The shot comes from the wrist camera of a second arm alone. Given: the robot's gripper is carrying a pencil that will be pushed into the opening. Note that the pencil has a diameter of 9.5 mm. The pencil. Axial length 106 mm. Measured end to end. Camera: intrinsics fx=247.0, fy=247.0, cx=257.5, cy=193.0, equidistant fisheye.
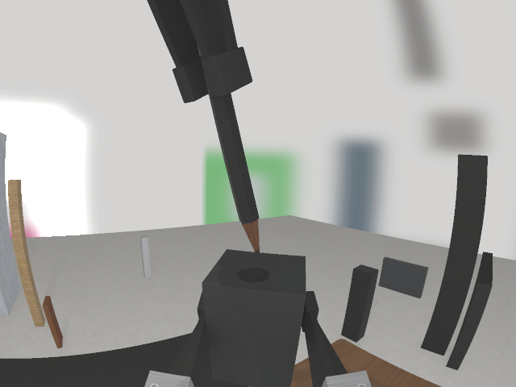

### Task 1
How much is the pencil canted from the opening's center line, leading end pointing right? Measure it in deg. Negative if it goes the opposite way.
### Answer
13
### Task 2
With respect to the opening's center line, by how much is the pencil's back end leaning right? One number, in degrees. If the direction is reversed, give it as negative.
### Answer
-13
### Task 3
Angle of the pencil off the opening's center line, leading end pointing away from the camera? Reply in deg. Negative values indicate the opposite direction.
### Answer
7
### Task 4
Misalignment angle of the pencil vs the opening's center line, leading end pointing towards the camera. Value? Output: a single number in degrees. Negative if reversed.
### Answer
-7
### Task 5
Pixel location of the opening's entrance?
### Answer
[253, 273]
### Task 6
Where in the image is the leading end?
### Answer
[258, 257]
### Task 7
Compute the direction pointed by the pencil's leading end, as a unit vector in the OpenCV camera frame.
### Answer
[0.21, 0.93, 0.29]
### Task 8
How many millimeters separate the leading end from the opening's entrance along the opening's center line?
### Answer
9 mm
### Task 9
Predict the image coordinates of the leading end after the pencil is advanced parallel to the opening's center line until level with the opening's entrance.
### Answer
[258, 273]
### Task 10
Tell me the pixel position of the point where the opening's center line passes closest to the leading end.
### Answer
[254, 257]
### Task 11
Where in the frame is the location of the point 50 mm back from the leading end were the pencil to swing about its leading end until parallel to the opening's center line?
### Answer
[261, 153]
